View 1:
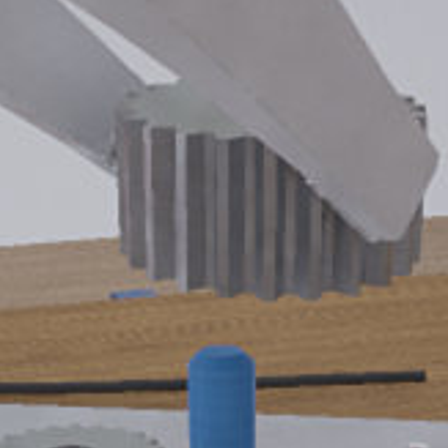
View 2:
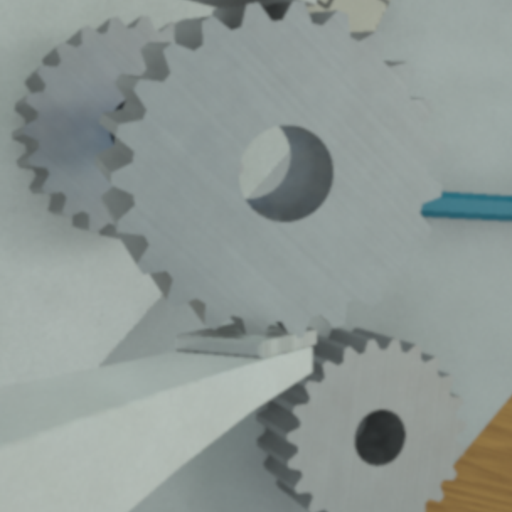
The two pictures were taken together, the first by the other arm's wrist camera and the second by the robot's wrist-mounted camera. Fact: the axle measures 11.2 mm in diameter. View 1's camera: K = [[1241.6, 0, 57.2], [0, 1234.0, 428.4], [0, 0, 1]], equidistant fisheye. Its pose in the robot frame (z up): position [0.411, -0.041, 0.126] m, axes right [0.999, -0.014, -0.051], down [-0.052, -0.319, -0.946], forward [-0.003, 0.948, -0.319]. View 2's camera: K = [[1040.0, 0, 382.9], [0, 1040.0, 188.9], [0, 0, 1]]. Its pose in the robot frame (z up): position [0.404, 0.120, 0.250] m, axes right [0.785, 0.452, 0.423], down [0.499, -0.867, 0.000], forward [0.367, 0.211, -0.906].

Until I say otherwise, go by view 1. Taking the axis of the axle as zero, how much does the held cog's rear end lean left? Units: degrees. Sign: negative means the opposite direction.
-1
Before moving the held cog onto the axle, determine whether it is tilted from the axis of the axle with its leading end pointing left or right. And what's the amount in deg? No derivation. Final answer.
1° left
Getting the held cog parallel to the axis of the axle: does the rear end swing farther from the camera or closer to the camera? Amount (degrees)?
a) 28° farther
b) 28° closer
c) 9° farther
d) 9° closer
c
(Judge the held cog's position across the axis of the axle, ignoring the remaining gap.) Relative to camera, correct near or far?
Far
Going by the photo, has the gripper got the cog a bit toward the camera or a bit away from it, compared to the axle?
A bit toward the camera, 3 mm.
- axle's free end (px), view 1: (221, 350)
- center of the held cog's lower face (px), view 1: (270, 246)
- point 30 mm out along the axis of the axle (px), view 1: (217, 169)
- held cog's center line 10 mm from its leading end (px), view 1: (270, 186)
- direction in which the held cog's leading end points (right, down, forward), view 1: [0.05, 0.89, 0.46]
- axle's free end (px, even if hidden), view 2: (193, 115)
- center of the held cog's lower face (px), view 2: (249, 156)
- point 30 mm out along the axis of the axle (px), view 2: (246, 102)
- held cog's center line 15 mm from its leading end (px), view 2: (272, 167)
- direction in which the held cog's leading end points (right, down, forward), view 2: [-0.35, -0.13, 0.93]
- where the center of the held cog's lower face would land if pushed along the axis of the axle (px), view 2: (217, 159)
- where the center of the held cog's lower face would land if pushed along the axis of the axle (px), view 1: (270, 355)
